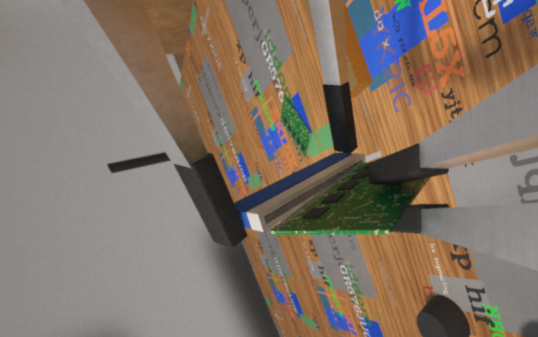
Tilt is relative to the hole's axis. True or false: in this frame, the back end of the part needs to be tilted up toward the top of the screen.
False
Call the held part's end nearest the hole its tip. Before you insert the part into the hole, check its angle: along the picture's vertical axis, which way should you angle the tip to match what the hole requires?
Up
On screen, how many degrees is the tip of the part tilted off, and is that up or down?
9°, down
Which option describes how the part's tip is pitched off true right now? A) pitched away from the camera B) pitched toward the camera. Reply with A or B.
B
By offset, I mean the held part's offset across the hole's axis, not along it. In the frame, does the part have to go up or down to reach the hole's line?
It has to go up in the frame.
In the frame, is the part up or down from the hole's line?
It's down from the line in the frame.
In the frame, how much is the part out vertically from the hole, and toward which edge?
3 mm, toward the bottom edge
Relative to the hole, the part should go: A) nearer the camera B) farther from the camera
B
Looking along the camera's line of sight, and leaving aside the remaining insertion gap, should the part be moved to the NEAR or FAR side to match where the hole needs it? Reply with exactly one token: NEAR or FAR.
FAR
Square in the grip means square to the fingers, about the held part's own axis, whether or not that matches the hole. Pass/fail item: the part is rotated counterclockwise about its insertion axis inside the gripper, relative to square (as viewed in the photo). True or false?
True
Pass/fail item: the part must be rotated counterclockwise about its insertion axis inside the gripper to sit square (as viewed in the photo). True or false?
False
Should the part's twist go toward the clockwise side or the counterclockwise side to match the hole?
clockwise
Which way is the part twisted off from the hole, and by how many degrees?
Counterclockwise, 2°
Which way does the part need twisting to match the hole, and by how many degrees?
Clockwise, 2°
